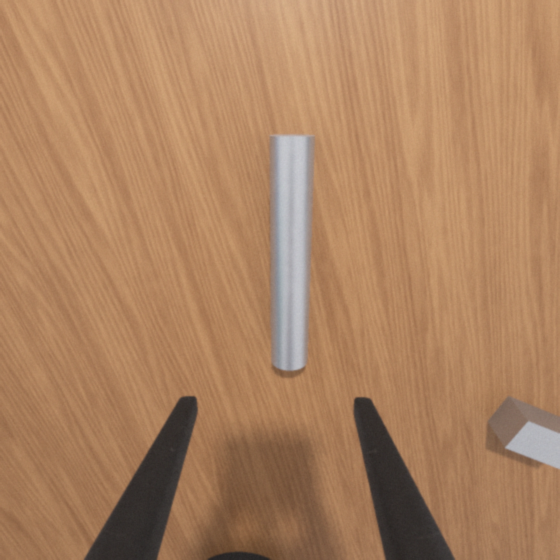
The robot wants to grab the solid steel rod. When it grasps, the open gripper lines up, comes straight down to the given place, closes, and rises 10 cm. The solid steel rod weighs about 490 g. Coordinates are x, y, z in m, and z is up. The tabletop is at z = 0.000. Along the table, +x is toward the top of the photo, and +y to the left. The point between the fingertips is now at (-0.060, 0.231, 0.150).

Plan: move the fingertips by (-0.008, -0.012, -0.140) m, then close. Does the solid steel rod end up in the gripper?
Yes.

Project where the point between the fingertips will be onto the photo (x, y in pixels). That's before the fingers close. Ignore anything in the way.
(301, 258)

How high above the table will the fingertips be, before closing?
0.010 m

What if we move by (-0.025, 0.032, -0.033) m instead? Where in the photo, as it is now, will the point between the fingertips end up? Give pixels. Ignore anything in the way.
(189, 399)

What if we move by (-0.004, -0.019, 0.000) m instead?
(346, 415)

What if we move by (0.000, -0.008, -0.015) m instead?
(301, 372)

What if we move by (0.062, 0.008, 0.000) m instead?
(237, 169)

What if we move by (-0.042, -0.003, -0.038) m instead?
(285, 427)

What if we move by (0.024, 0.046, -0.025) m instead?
(127, 285)

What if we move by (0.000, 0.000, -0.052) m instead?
(278, 315)
